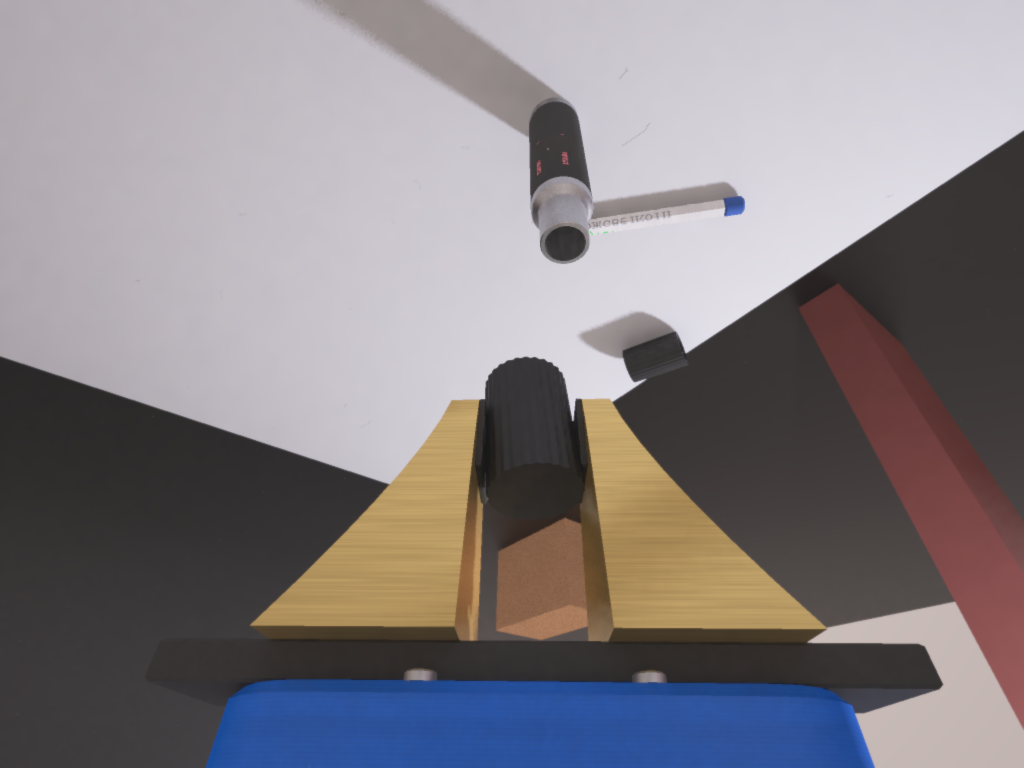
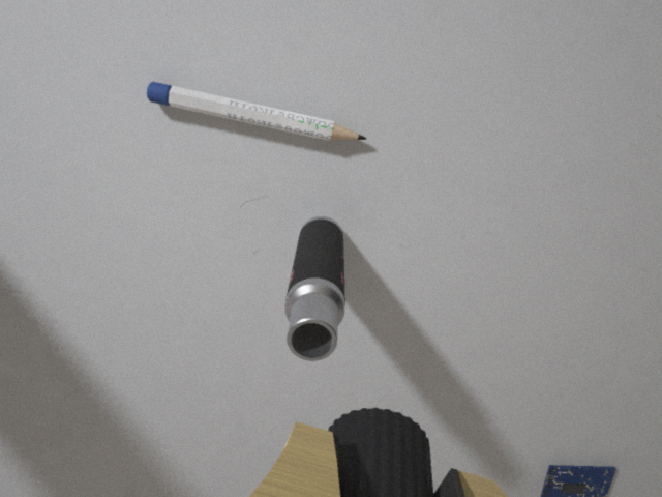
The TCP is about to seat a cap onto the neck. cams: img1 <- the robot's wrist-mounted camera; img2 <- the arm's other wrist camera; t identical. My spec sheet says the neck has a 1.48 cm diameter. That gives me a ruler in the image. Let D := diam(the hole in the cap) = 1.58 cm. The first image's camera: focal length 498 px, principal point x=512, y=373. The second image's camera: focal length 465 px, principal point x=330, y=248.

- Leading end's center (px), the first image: x=525, y=387
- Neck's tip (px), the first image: x=565, y=244
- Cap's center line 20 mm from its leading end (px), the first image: x=531, y=449
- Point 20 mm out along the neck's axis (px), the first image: x=569, y=288
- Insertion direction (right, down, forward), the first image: [0.01, -0.76, 0.65]
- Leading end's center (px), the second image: x=377, y=444
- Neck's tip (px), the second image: x=312, y=340
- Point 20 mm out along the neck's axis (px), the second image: x=307, y=386
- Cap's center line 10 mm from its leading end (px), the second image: x=375, y=492
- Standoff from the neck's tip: 45 mm
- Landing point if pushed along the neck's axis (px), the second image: x=365, y=322
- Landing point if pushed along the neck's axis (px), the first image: x=524, y=275

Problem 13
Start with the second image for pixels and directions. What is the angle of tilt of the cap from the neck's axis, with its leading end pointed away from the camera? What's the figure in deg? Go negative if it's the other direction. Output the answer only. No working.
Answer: -5.3

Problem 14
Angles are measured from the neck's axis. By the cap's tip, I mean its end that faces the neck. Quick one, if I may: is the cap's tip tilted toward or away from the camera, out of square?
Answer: Toward

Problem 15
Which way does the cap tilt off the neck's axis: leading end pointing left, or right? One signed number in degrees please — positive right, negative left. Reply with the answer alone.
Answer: 6.0

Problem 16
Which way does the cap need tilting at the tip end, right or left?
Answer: Left

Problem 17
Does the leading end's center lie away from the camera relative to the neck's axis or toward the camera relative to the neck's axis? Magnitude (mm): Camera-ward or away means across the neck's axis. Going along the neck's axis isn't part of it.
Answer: Toward, 6 mm

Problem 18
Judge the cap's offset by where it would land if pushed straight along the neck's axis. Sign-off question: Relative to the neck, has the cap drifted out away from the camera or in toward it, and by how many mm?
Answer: In toward the camera, 6 mm

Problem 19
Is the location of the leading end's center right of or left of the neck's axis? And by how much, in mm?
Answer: Right, 15 mm

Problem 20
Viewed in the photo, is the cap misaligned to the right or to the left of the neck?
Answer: Right

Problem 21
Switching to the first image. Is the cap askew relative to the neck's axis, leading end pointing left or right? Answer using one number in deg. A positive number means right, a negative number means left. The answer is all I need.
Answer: -4.2

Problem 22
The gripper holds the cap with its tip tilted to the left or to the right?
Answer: The tip is tilted to the left.
